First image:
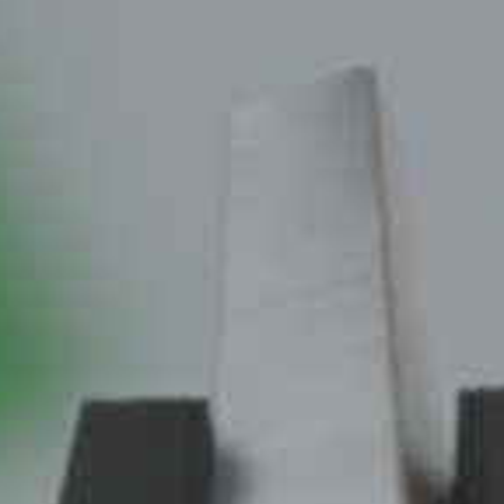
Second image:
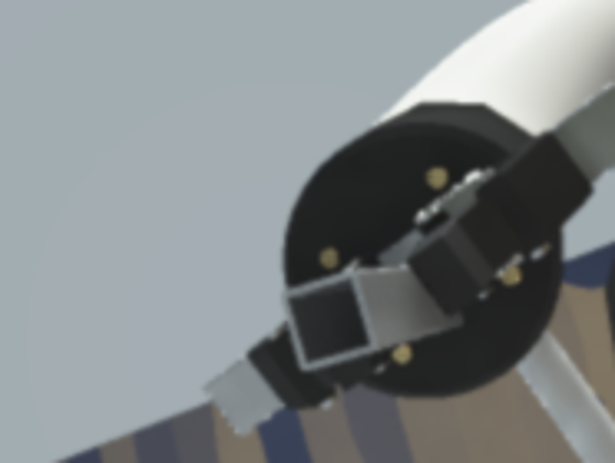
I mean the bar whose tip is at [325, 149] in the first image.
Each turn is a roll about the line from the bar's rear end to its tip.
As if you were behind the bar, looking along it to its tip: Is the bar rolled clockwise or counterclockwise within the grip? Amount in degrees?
Counterclockwise, 18.9°
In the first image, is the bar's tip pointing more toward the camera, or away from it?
Away
